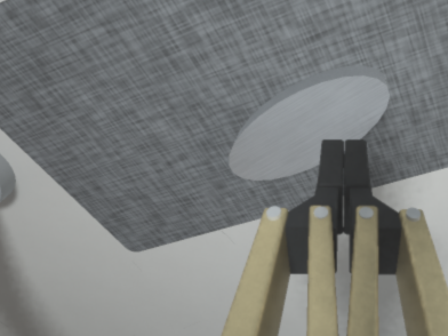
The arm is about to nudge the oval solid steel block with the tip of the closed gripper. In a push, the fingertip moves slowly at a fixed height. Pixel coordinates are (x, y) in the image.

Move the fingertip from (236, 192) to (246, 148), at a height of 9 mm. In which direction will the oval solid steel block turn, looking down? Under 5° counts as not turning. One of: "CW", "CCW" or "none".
CW
